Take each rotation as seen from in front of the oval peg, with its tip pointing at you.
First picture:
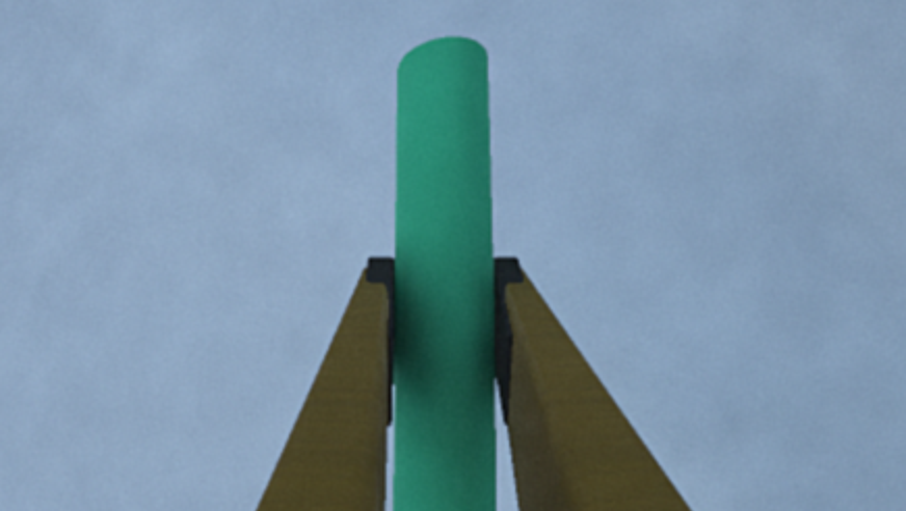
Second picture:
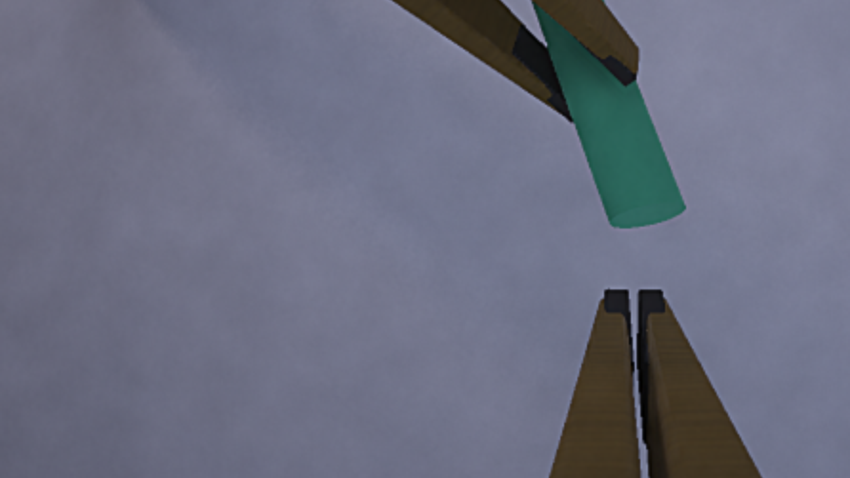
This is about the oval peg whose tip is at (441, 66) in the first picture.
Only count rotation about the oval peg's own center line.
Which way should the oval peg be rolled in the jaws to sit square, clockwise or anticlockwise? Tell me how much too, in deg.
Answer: Clockwise, 13 degrees
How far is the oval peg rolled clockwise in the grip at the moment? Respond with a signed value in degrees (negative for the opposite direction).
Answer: -13
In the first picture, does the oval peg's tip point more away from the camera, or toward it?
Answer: Away
